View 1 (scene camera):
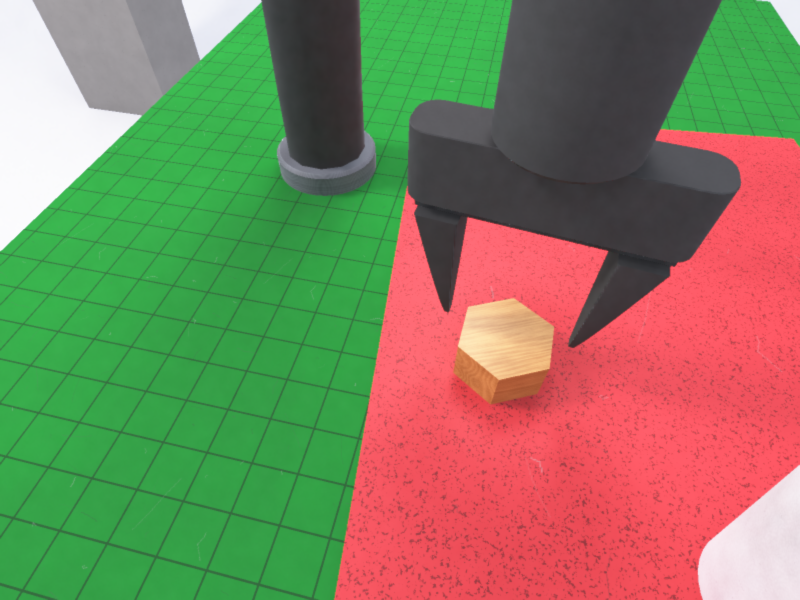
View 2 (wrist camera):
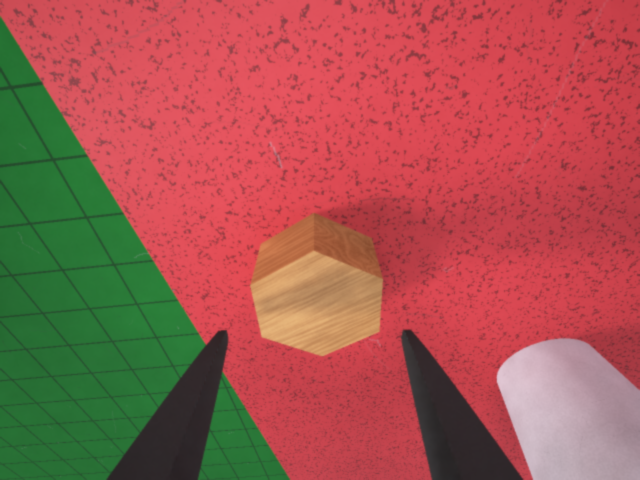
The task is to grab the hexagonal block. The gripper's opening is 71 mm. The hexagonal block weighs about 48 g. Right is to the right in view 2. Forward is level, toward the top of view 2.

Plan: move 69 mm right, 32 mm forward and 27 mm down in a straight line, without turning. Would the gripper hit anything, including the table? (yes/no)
yes
